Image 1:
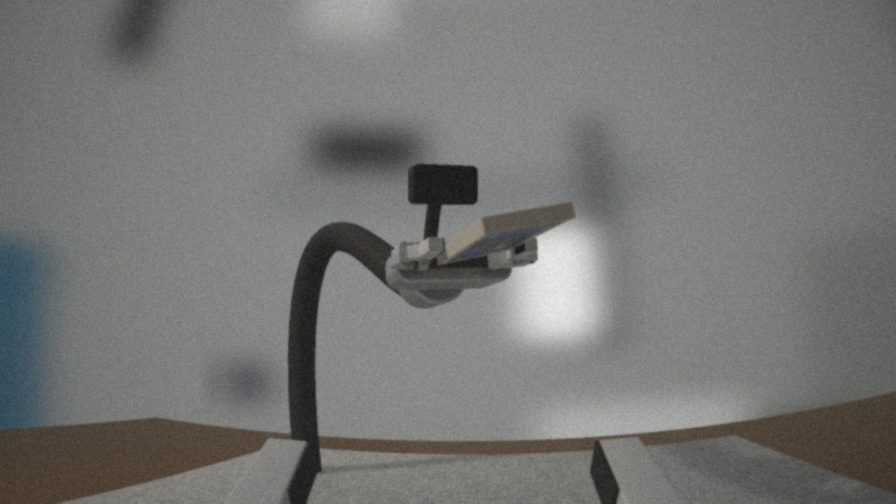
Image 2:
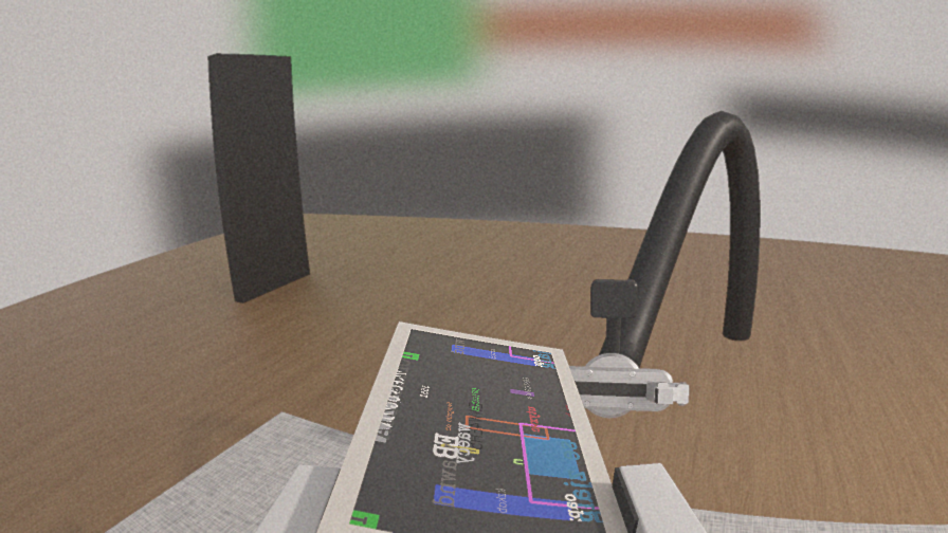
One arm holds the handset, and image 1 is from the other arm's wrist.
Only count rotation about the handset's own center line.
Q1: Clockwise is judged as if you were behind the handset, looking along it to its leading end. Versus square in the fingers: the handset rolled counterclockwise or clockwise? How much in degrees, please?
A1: Clockwise, 11°
